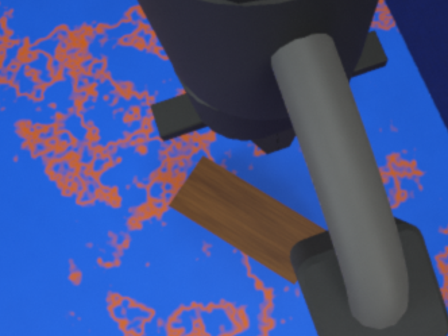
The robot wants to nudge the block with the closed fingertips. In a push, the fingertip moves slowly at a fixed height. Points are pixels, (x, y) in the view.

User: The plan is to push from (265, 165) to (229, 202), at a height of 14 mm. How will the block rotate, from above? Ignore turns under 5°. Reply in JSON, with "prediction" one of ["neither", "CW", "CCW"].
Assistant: {"prediction": "CCW"}
